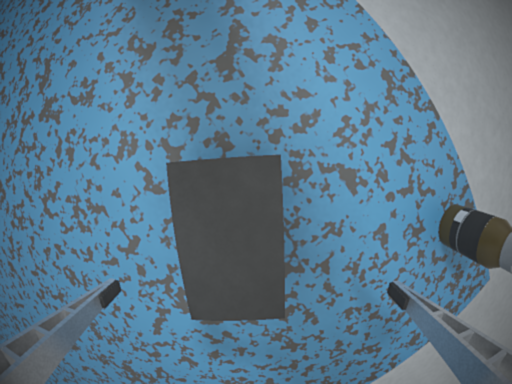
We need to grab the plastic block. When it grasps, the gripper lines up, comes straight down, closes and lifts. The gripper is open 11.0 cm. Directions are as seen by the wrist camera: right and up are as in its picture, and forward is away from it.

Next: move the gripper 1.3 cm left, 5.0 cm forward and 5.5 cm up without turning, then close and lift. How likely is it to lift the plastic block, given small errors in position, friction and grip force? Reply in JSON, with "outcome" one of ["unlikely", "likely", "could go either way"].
{"outcome": "likely"}

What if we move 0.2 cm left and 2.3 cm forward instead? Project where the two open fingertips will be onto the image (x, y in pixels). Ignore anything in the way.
(141, 269) and (361, 271)

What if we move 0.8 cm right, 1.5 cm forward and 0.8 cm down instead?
(153, 292) and (383, 289)
